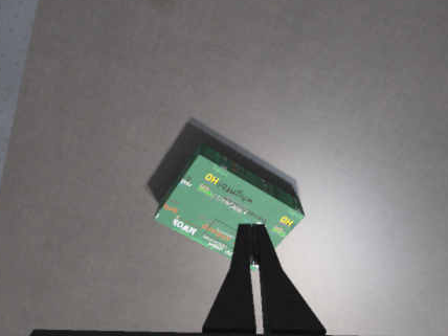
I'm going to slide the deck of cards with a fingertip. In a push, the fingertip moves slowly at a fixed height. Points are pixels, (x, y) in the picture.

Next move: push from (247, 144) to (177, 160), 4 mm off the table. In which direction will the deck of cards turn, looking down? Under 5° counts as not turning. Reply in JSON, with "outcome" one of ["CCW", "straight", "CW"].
{"outcome": "CCW"}
